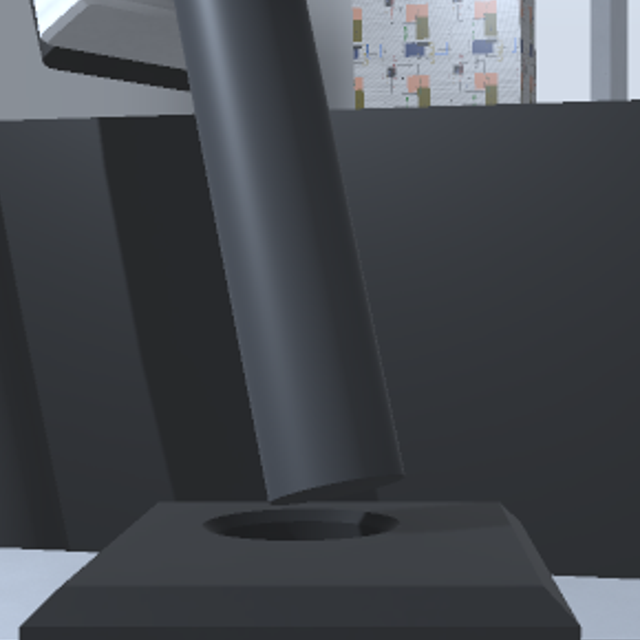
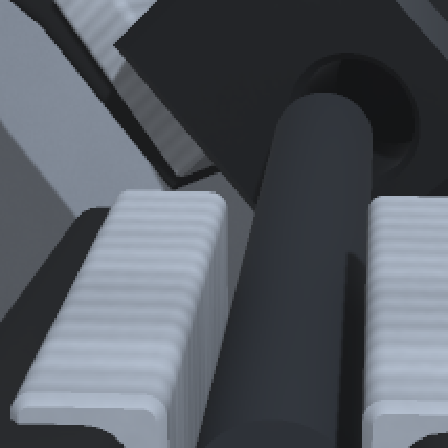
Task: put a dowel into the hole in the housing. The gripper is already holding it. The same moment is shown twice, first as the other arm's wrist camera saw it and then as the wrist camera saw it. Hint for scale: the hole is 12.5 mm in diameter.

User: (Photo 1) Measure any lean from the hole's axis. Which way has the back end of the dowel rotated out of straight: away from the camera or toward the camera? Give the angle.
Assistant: Away from the camera, 14.2°

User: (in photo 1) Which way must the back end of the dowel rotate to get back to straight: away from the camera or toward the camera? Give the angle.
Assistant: Toward the camera, 14.2°

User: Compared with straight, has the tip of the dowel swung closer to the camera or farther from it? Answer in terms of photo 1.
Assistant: closer

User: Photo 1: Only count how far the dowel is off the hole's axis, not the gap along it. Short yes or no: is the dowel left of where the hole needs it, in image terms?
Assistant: No

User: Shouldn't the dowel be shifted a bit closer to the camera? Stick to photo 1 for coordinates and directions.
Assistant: No

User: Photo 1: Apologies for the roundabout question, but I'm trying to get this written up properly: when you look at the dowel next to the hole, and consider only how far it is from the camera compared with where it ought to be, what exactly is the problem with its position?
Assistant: It's too close to the camera

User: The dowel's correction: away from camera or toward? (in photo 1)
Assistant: Away from the camera.

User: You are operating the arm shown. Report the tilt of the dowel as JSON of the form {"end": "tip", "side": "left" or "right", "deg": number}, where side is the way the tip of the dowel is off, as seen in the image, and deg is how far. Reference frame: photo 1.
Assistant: {"end": "tip", "side": "right", "deg": 10.8}
